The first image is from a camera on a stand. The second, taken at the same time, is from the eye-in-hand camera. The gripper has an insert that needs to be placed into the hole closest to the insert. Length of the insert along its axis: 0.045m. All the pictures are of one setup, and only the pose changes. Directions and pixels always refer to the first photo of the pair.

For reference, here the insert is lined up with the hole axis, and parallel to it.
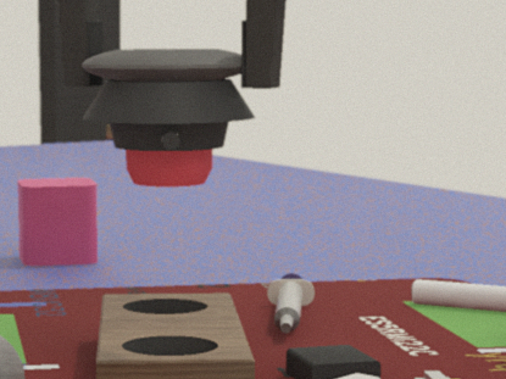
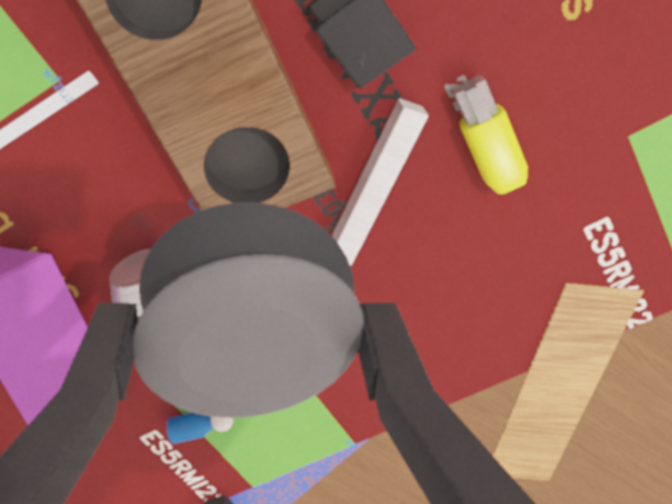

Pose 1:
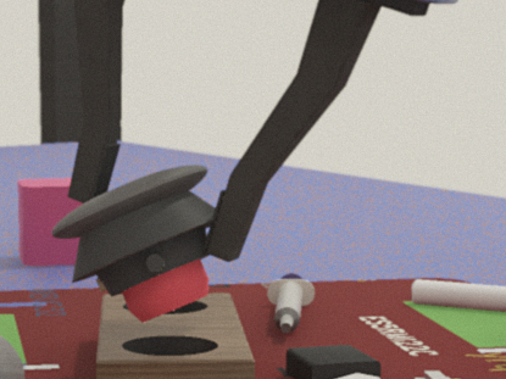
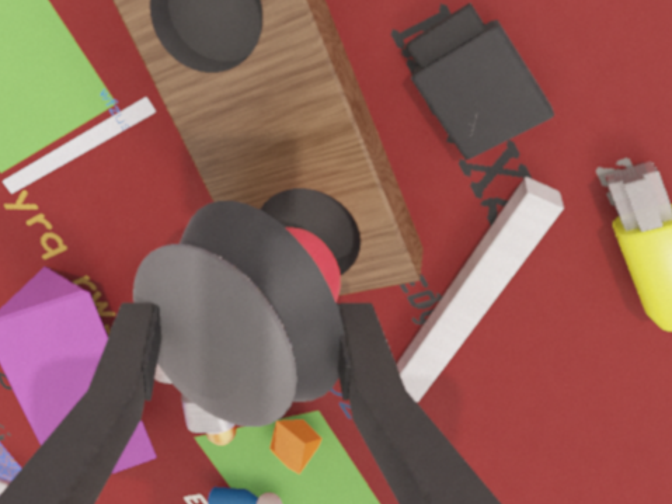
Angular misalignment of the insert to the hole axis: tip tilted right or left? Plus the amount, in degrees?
right, 23°

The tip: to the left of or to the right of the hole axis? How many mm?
right, 1.8 mm

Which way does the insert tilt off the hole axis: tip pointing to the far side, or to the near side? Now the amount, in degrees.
near side, 11°

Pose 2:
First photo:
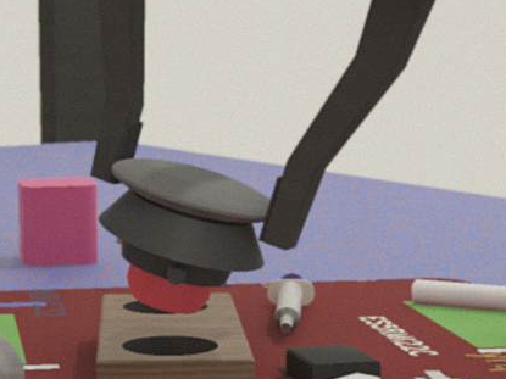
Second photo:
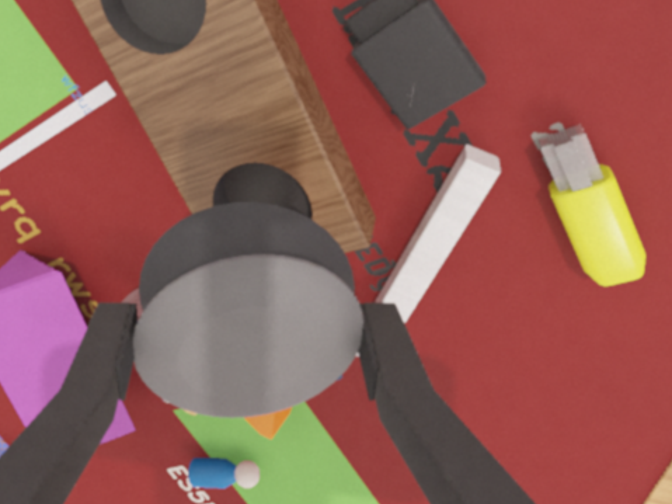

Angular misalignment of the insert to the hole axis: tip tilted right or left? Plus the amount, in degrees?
left, 16°

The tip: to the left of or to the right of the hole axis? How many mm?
left, 1.9 mm

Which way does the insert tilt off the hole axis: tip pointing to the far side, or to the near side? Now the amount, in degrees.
far side, 6°

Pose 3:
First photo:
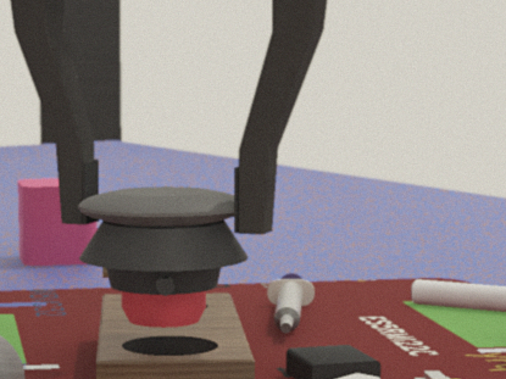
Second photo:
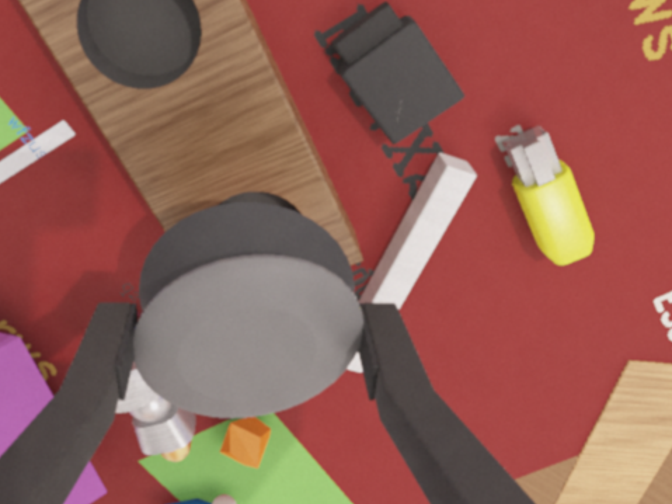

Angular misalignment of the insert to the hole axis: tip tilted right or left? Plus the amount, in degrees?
0°

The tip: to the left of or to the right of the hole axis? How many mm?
left, 2.0 mm

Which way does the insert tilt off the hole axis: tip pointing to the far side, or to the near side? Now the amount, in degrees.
0°
